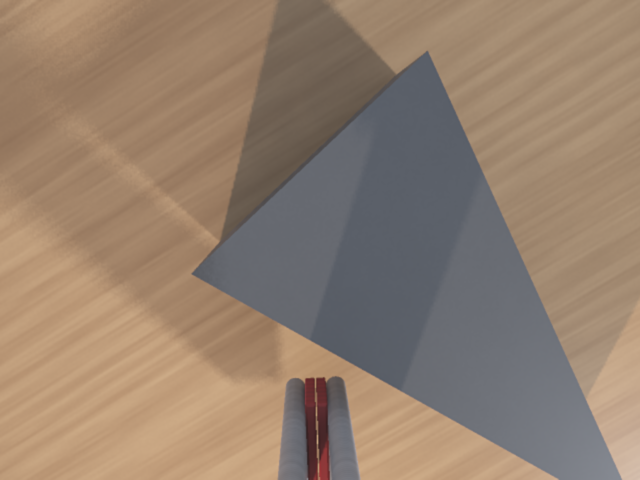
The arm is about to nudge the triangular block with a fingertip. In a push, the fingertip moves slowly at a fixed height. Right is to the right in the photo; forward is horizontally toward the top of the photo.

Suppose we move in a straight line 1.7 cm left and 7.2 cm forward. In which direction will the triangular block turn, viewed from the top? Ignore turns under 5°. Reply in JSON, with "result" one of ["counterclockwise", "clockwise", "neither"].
{"result": "clockwise"}

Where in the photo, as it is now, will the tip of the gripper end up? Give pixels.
(242, 120)

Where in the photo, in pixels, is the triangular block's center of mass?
(410, 273)

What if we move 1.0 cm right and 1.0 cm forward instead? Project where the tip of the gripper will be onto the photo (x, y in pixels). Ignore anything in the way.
(358, 384)

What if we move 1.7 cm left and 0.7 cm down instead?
(250, 409)

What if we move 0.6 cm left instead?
(291, 422)

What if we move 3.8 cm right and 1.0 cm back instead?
(468, 459)

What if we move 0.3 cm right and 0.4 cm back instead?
(330, 438)
